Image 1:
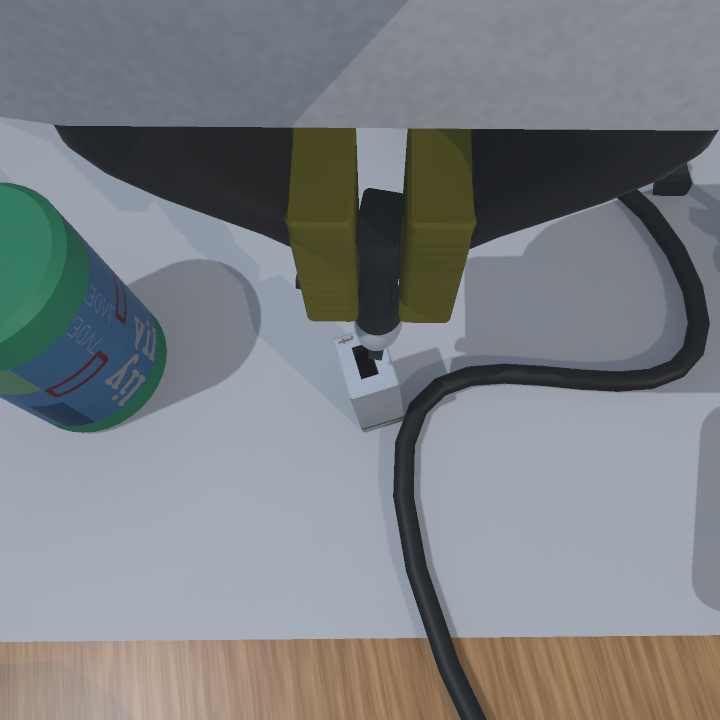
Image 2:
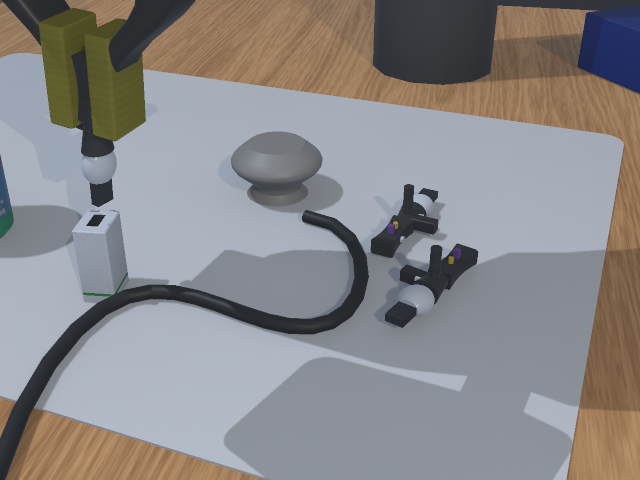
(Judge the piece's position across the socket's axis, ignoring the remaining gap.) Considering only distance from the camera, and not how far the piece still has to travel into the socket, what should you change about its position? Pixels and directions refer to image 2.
Move it farther from the camera
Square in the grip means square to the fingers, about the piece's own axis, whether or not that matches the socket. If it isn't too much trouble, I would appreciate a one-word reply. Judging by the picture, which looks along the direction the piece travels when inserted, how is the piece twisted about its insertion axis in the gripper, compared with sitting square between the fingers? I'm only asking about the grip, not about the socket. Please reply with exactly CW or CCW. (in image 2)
CW
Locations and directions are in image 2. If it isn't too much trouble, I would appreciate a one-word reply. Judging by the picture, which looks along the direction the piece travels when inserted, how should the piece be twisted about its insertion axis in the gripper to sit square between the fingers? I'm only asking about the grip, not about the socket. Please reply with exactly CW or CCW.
CCW
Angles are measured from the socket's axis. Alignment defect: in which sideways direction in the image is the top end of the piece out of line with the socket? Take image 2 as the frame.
Right
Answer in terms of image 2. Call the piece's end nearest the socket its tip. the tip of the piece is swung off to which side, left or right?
left
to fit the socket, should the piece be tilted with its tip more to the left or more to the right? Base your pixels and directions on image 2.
right
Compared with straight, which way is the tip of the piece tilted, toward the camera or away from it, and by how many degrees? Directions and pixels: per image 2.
Away from the camera, 5°
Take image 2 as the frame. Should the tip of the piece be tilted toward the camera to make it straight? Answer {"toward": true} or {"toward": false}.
{"toward": true}
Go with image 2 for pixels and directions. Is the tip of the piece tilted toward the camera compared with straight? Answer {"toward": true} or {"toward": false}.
{"toward": false}
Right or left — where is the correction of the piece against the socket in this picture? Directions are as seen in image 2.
Left
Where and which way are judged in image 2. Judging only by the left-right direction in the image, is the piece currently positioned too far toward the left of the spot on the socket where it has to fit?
No
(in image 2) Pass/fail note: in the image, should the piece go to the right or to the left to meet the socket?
To the left
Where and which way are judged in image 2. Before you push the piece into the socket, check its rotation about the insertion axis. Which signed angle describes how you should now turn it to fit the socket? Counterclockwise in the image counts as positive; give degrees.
+28°
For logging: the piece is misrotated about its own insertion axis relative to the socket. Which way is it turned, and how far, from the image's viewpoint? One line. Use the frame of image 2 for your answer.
clockwise 28 degrees
